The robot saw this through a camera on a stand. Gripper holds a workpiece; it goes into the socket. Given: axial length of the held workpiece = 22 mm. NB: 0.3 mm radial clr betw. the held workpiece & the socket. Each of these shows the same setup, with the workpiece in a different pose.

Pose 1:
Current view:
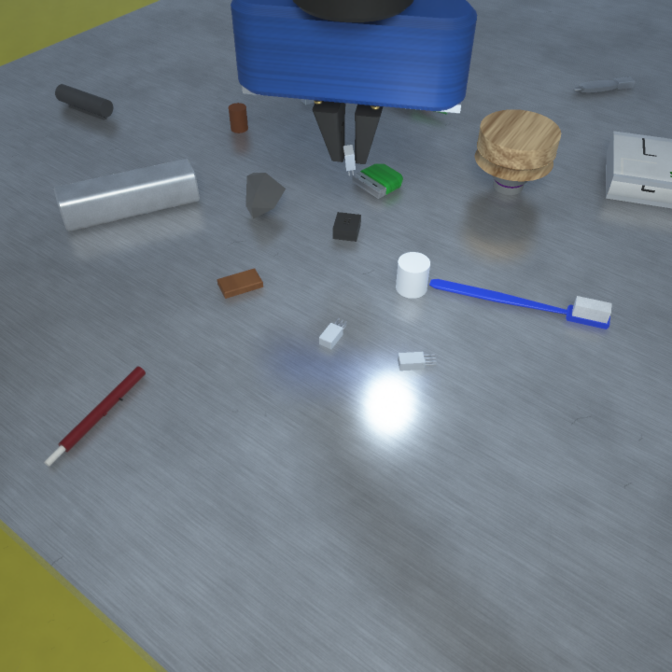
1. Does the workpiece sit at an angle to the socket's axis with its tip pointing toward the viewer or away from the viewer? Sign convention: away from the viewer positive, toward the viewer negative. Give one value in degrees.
18

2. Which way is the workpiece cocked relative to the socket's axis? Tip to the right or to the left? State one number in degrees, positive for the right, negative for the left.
4

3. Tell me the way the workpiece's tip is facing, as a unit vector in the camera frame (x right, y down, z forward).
[0.08, 0.44, 0.90]

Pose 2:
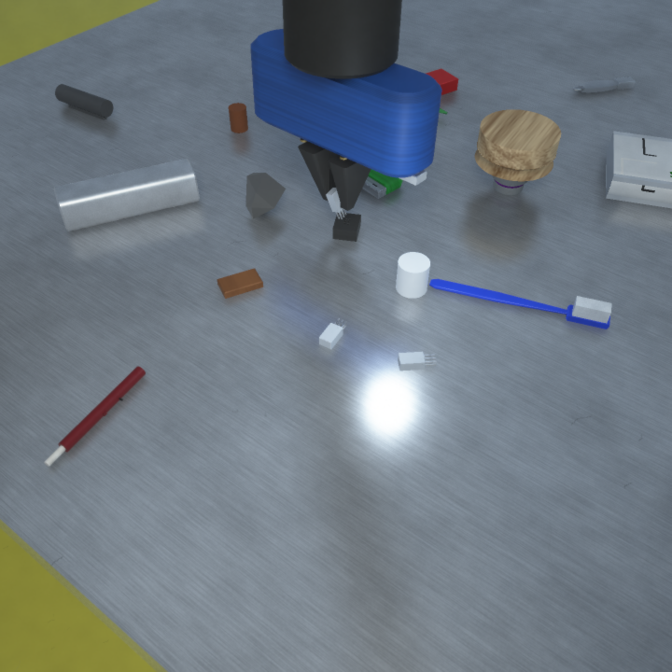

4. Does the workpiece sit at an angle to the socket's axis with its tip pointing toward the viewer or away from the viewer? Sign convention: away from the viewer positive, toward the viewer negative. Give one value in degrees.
-4

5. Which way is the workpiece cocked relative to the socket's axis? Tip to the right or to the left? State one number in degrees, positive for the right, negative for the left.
19

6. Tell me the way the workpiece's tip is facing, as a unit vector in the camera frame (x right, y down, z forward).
[0.32, 0.70, 0.64]

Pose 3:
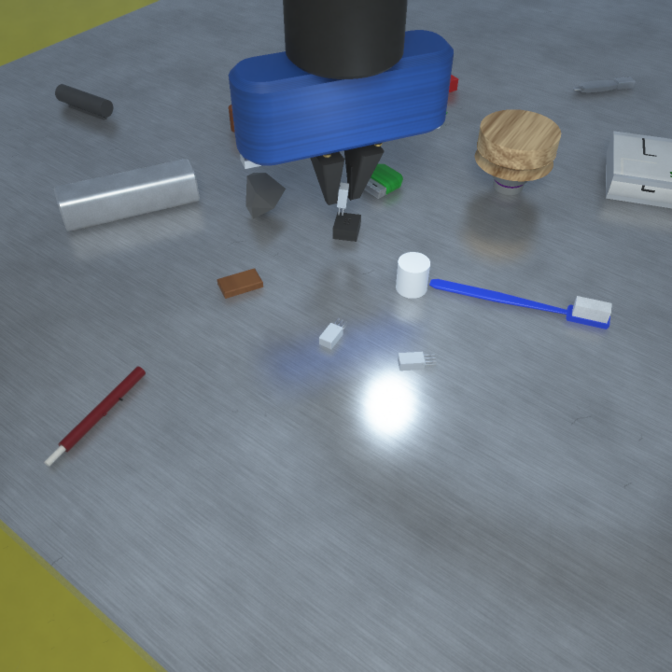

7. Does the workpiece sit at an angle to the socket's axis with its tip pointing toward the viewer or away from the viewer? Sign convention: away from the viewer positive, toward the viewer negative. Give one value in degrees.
1

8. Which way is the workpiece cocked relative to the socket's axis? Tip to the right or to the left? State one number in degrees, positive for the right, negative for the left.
-5

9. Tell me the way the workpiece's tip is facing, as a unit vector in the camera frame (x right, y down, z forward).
[-0.09, 0.67, 0.73]

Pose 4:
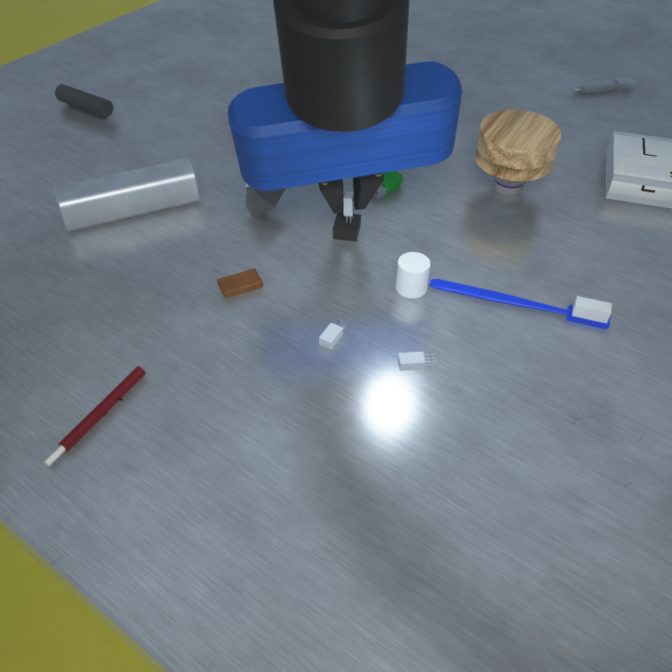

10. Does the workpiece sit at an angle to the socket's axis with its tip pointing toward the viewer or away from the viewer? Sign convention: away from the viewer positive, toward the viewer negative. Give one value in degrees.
0

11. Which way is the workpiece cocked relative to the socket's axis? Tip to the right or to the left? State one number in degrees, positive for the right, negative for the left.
2

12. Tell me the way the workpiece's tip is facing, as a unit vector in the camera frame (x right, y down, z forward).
[0.03, 0.69, 0.72]

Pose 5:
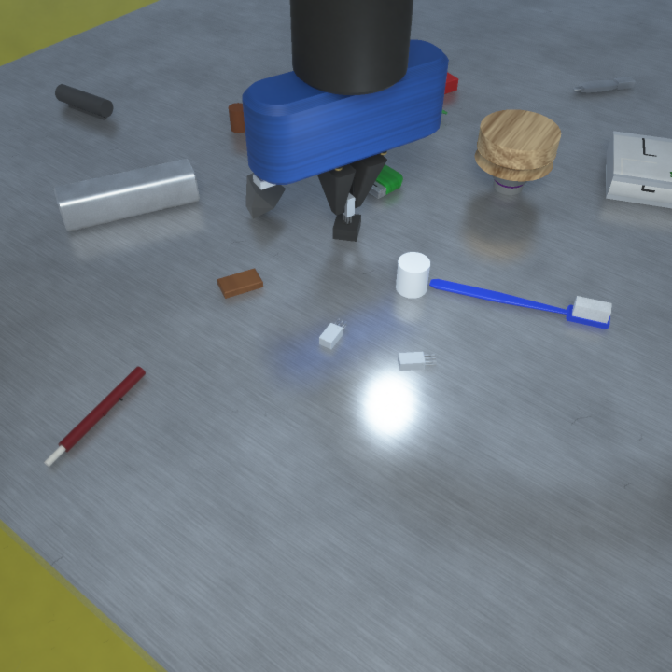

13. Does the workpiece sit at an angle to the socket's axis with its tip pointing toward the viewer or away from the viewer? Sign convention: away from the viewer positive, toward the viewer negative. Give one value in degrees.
0

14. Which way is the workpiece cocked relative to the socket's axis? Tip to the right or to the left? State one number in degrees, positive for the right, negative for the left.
0

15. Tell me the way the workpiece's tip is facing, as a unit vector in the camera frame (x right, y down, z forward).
[-0.01, 0.69, 0.73]
